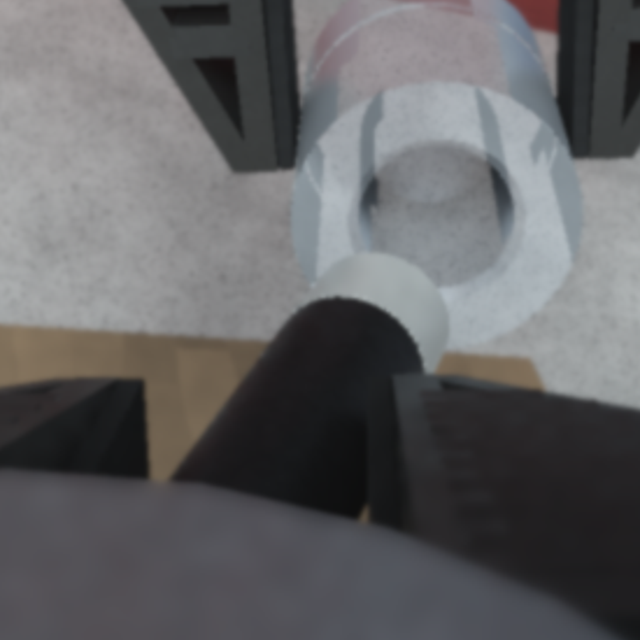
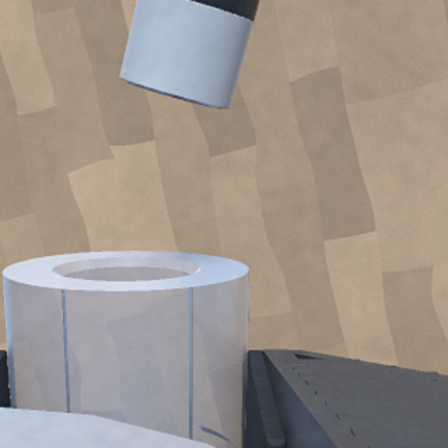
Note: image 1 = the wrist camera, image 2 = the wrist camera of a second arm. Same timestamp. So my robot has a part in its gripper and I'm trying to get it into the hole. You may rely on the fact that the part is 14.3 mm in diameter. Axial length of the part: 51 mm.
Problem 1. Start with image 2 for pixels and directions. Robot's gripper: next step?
Tilt the part's rear end 14.8 degrees left and 4.8 degrees away from the camera, pivoting on its leading end. Shift the part 6.4 mm left. Then push it straight in.
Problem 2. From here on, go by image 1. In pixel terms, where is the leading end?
(379, 318)
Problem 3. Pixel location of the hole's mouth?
(436, 223)
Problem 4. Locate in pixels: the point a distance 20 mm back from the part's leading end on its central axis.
(319, 415)
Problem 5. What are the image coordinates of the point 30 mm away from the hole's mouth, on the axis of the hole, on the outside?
(449, 361)
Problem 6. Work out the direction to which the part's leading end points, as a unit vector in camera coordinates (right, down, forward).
[0.25, -0.48, 0.84]
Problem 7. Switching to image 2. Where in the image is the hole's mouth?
(127, 268)
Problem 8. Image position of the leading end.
(174, 95)
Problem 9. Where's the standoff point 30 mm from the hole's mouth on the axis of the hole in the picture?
(121, 24)
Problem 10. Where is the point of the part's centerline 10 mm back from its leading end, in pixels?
(195, 11)
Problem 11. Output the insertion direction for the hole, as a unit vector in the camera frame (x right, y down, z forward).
[0.00, 0.96, 0.28]
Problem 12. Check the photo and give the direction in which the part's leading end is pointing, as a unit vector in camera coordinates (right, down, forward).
[-0.26, 0.91, 0.34]
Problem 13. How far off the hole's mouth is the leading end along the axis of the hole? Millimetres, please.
21.8 mm
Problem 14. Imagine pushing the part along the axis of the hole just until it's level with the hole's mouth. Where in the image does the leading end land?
(176, 268)
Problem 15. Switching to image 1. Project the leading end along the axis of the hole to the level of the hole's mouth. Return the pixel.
(378, 223)
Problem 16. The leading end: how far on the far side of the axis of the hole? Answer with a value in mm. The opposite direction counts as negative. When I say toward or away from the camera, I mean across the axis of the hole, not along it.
-0.4
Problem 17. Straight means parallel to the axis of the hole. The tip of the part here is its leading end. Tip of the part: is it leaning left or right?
Right.
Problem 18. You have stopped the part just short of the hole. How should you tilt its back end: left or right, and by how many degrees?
Right, 14.9°
